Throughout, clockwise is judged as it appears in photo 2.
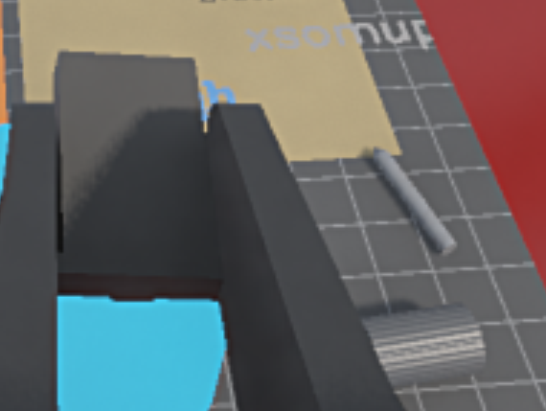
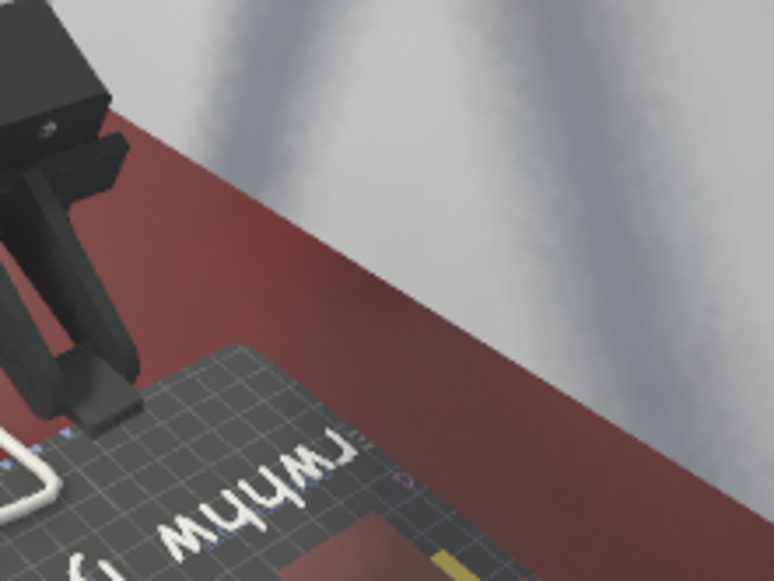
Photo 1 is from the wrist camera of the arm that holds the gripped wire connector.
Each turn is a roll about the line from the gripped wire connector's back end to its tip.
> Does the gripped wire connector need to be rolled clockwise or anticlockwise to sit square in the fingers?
clockwise
